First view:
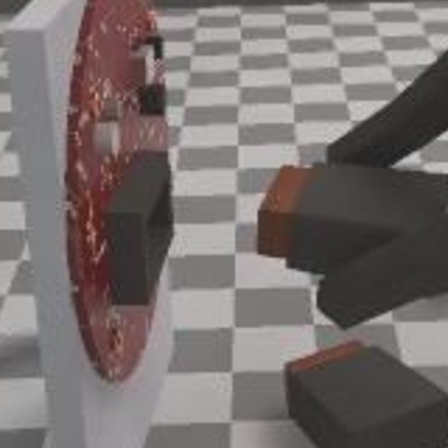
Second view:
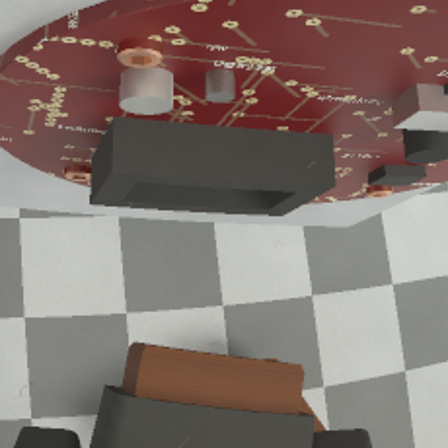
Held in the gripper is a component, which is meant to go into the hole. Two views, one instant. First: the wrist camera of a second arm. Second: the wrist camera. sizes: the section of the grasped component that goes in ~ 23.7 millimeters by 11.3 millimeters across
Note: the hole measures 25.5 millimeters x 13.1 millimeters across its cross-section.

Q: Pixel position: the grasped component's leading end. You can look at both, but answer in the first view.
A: (268, 208)

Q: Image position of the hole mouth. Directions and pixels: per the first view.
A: (159, 224)

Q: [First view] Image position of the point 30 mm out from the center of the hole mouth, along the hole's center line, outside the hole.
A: (291, 227)

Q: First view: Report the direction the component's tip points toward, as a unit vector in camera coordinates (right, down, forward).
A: [-0.98, -0.14, 0.17]

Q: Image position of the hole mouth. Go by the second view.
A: (207, 197)

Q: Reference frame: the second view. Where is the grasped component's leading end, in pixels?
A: (215, 354)

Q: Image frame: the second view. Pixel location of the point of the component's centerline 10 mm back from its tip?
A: (205, 419)

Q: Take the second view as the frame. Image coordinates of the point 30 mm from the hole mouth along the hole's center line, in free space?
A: (207, 386)

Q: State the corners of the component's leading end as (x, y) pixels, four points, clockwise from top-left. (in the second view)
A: (133, 341), (275, 360), (301, 364), (147, 344)

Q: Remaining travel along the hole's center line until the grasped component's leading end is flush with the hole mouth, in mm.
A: 25.1 mm

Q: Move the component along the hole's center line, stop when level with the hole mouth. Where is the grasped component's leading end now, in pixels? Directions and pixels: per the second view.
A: (215, 190)

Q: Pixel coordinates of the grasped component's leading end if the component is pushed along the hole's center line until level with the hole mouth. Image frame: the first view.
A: (157, 206)

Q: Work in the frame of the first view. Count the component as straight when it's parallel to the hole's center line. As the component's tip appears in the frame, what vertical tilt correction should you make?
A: Tip tilted down

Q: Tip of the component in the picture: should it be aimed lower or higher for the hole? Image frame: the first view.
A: lower

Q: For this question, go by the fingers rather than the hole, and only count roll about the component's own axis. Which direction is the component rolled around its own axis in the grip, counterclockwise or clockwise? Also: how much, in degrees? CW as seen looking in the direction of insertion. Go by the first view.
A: clockwise, 18°

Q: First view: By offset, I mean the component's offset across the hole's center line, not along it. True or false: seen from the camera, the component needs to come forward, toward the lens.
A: False

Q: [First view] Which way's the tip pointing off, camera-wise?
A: Away from the camera.

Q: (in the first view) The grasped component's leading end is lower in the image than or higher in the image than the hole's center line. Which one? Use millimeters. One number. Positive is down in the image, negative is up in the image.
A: -4.2

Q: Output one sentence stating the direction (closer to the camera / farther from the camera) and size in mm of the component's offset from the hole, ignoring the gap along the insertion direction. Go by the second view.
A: The component is 4.5 mm closer to the camera.

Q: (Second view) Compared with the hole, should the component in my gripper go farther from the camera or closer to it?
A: It should go farther from the camera.
